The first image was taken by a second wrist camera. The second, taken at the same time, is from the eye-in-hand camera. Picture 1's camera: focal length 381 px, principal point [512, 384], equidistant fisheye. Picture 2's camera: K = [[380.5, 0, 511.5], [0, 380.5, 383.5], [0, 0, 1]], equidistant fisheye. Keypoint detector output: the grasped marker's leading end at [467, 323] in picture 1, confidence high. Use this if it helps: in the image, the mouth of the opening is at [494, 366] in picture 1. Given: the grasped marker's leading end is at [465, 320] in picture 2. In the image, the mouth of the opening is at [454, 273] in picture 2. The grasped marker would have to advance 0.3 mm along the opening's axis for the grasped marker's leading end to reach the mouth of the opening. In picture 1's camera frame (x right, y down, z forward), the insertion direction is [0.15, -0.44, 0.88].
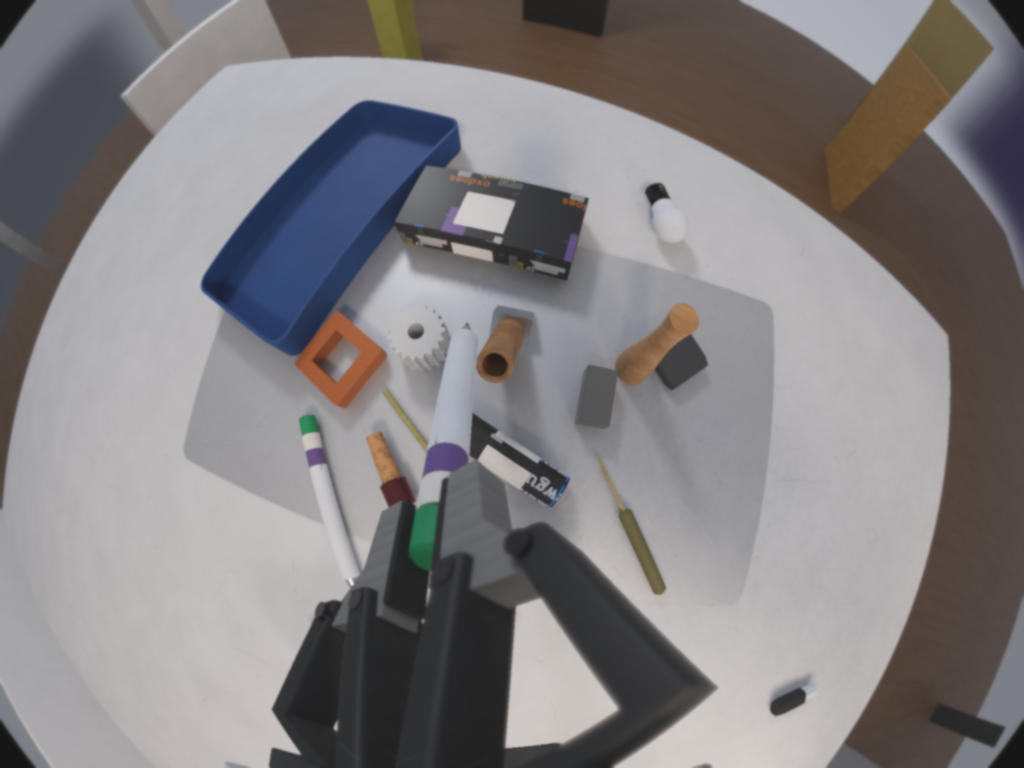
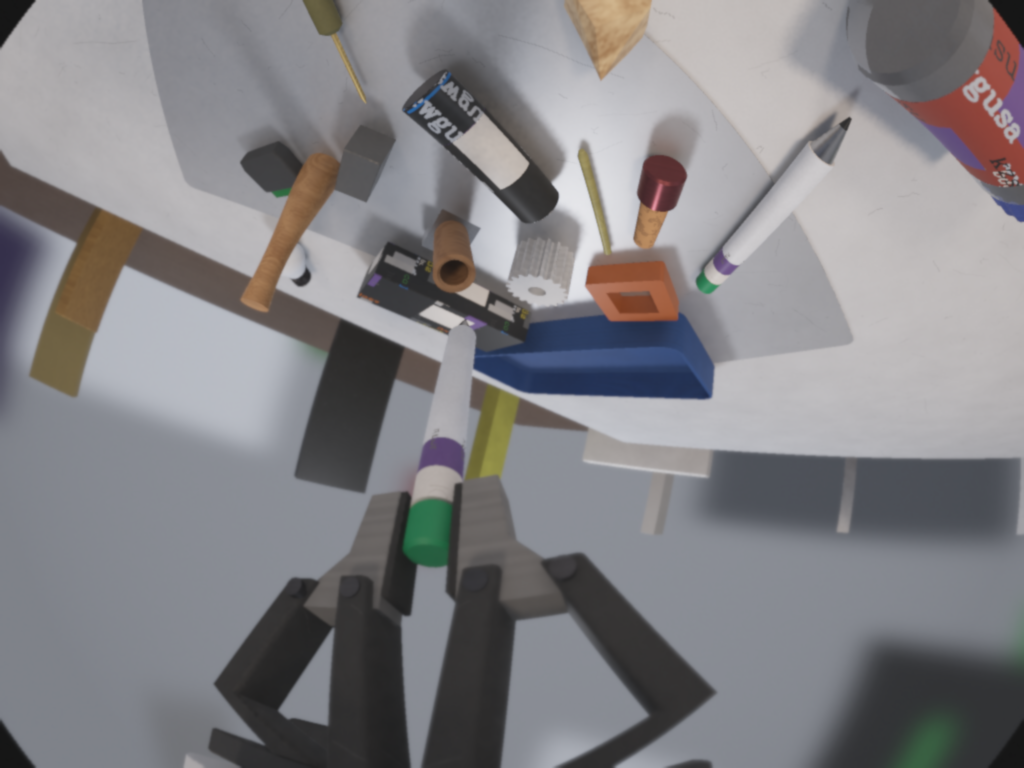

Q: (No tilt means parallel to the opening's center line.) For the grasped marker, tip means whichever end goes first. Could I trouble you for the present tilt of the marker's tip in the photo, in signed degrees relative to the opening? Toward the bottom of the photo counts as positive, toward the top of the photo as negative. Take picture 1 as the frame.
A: -6°
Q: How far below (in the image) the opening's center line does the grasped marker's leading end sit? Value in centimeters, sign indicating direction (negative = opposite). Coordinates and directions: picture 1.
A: -2.1
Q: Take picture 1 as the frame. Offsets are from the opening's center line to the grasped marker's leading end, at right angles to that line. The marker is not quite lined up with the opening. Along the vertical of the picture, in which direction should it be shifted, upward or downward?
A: Downward
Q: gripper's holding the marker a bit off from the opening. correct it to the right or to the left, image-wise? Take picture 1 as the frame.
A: to the right
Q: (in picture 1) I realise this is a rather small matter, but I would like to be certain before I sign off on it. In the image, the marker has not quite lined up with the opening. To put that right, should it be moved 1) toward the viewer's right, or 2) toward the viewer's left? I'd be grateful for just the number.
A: 1
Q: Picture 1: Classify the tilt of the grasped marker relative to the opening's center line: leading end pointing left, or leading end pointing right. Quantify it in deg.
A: 11 deg left
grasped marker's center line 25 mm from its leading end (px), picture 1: [463, 348]
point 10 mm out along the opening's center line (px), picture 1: [490, 374]
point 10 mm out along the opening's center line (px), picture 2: [455, 284]
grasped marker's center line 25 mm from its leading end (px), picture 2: [460, 344]
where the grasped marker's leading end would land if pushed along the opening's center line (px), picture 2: [465, 319]
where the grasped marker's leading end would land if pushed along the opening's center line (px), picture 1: [467, 323]
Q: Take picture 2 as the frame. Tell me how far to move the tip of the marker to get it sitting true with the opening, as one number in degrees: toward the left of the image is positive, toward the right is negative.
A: 7°
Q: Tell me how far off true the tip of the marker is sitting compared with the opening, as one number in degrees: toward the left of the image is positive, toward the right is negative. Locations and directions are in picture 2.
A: -7°
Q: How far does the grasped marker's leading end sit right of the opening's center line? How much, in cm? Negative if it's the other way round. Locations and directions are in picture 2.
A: 0.3
